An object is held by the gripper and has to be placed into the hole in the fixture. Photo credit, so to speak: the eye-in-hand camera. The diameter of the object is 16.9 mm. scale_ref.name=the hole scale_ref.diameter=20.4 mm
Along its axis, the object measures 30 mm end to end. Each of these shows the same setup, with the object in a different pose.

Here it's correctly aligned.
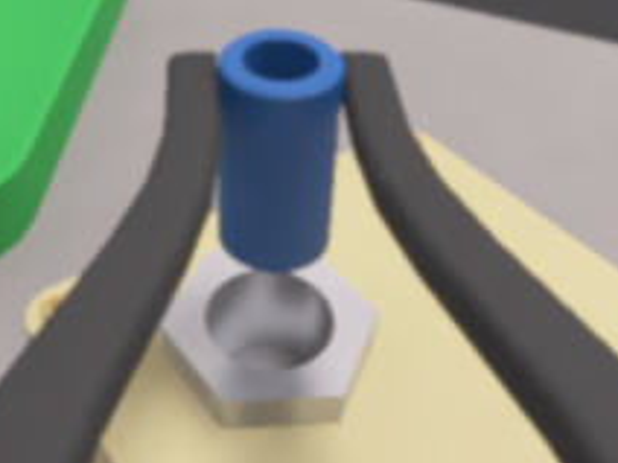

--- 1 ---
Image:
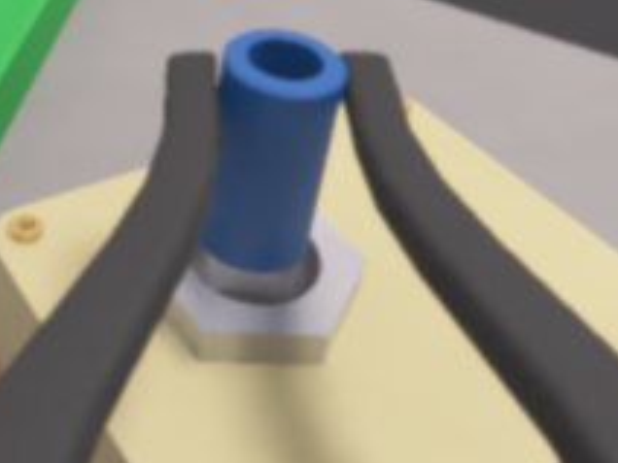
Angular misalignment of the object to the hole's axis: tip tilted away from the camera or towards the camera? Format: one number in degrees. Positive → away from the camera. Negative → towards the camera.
0
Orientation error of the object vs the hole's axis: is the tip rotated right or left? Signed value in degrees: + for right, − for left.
0
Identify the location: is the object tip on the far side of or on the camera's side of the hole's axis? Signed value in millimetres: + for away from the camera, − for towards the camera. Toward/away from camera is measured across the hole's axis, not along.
1.6
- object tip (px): (252, 231)

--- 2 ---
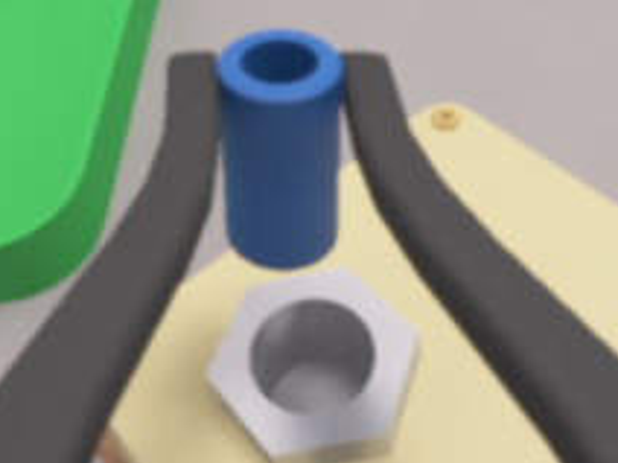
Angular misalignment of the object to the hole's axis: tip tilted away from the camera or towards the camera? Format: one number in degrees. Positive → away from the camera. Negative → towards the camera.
-5
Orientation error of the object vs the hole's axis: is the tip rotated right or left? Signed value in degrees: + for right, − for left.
-10
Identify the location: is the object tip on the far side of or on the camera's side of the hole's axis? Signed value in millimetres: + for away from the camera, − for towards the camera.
4.8
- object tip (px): (281, 228)

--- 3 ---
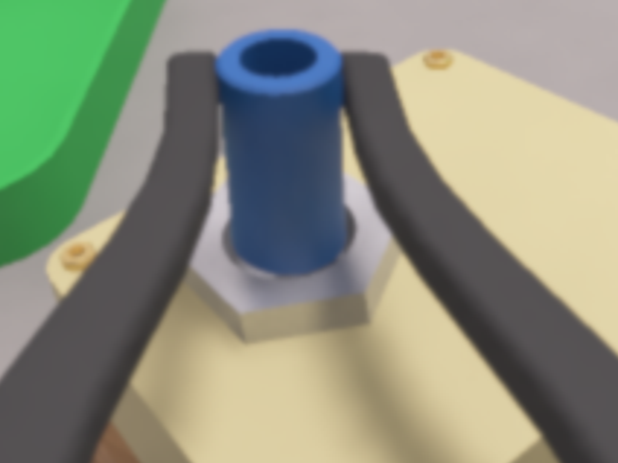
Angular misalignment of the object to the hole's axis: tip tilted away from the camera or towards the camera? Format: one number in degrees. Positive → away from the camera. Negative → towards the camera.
1
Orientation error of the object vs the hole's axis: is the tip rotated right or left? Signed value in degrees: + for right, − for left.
-5
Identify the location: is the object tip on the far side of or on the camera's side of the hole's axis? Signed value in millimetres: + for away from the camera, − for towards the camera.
-2.1
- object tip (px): (288, 234)

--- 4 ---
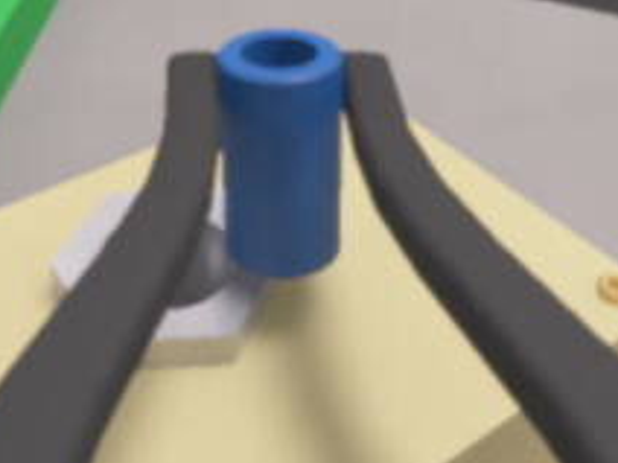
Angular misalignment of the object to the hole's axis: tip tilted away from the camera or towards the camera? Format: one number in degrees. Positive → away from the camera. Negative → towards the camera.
-8
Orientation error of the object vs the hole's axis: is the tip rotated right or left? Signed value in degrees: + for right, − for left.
3
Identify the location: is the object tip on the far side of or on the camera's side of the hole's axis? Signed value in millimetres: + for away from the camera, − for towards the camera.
-0.4
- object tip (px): (282, 242)

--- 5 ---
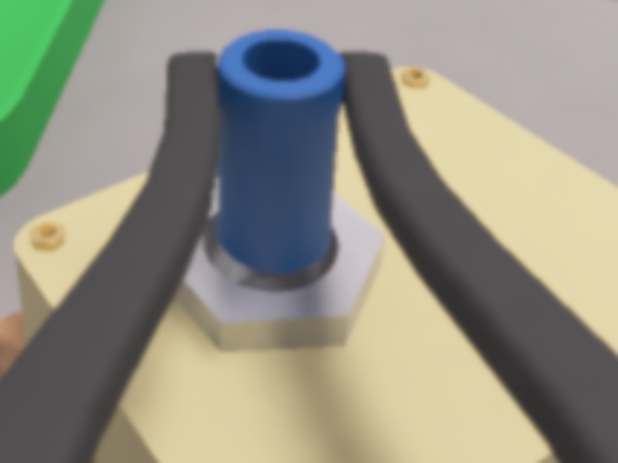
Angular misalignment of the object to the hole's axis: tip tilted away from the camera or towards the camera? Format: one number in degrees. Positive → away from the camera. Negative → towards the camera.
0
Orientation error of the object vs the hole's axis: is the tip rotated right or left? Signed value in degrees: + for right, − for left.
0
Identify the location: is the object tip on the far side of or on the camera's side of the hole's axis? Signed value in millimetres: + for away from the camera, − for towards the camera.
0.4
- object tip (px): (273, 231)

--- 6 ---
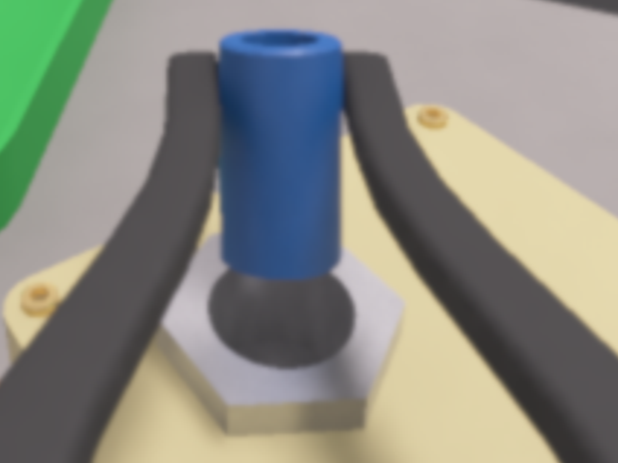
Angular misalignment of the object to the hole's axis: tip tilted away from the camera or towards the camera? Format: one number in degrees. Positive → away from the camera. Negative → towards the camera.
-21
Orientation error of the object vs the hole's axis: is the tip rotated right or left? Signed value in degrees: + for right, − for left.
3
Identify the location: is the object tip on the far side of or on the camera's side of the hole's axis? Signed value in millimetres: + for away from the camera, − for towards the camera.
4.5
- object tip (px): (280, 254)
